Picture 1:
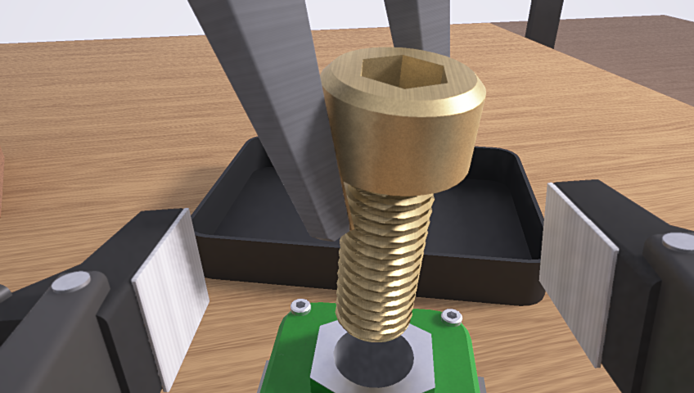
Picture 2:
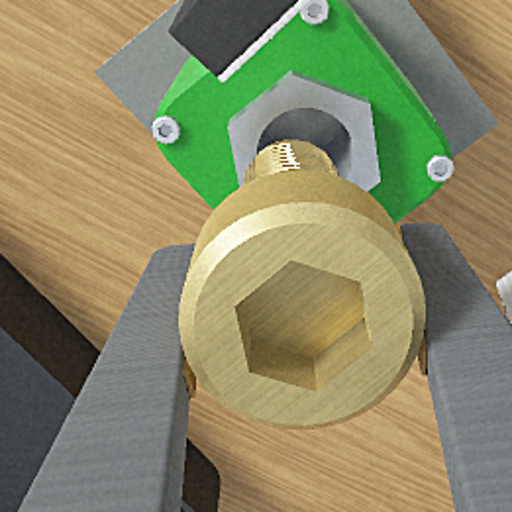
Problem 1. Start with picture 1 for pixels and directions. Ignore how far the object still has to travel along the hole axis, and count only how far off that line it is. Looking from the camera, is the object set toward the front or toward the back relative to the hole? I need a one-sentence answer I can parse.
It is set toward the back.
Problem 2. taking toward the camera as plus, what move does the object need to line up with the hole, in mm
+4.4 mm
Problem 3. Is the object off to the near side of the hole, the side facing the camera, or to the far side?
far
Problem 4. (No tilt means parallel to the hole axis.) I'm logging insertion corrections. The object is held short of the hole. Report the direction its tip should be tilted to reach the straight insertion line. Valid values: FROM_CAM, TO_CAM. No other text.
TO_CAM
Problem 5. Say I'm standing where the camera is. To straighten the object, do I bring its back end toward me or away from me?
Away
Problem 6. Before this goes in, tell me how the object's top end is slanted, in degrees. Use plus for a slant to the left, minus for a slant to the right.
-3.3°
